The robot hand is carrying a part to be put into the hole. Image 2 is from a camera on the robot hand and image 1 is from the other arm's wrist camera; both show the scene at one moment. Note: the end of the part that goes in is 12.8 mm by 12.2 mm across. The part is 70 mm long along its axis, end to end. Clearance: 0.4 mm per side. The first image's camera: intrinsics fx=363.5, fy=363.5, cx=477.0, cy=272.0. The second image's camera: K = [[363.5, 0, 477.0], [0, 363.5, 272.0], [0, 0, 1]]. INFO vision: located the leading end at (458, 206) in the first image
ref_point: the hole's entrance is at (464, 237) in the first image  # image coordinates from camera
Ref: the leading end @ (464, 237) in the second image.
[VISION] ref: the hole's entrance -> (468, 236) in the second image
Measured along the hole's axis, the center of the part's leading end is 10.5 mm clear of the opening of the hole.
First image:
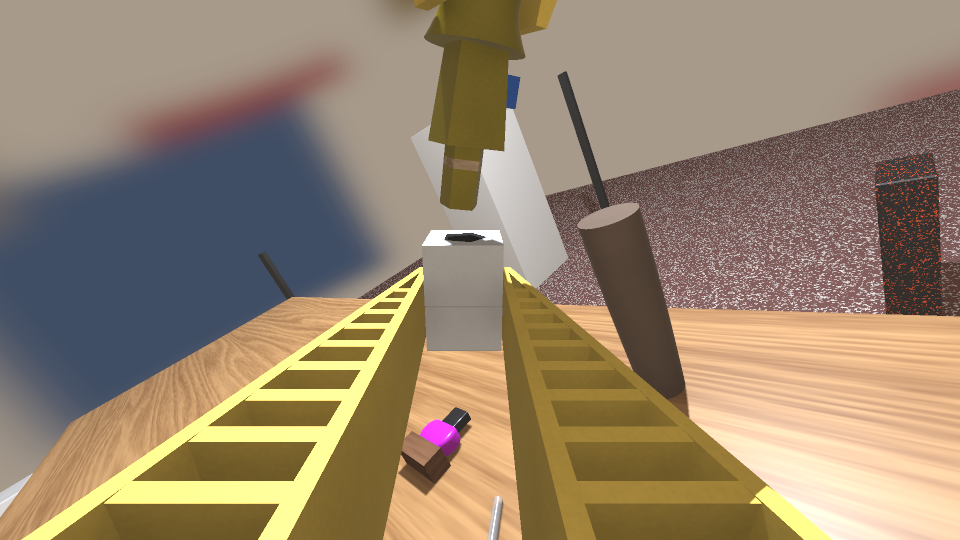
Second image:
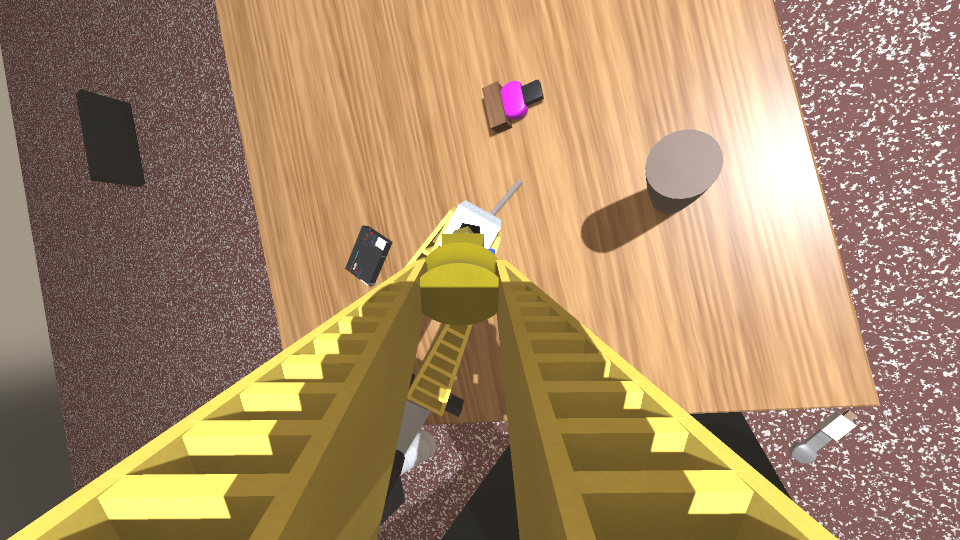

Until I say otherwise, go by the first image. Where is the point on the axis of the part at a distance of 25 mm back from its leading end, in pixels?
(467, 127)
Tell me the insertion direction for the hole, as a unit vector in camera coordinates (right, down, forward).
[0.00, 0.95, 0.31]
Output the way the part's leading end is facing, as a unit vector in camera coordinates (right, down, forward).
[-0.13, 0.92, 0.36]
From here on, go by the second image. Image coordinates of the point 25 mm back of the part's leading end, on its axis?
(463, 253)
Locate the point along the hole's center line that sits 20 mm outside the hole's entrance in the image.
(465, 242)
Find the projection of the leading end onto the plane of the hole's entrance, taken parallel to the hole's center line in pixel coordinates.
(466, 234)
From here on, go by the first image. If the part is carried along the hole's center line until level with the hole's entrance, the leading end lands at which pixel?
(459, 237)
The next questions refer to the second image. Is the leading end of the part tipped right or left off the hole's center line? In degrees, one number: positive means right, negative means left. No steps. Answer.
-5
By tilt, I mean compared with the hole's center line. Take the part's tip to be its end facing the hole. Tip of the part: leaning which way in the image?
Left
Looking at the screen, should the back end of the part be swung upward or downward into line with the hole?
upward
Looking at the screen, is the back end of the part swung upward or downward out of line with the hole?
downward
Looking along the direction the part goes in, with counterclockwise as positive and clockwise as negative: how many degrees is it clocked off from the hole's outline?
28°
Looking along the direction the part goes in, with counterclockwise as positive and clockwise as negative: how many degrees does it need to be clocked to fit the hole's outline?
-28°
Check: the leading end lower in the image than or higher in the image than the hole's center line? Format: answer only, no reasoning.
higher
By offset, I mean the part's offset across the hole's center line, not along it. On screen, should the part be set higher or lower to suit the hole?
lower
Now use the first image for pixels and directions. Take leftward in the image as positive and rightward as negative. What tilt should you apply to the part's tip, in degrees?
-7°
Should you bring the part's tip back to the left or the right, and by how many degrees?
The right, 7°
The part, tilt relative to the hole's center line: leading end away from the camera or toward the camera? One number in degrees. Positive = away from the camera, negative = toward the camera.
4
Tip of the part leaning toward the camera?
No
